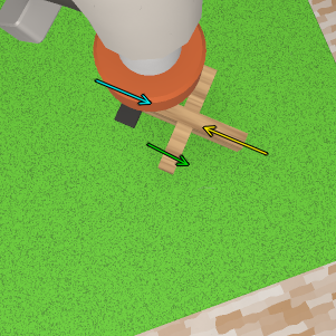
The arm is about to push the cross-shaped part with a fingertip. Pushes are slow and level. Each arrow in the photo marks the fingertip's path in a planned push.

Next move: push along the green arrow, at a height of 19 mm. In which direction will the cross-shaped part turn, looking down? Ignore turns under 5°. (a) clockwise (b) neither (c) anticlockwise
c

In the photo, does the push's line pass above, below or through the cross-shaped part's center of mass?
Below it

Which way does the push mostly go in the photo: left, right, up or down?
right
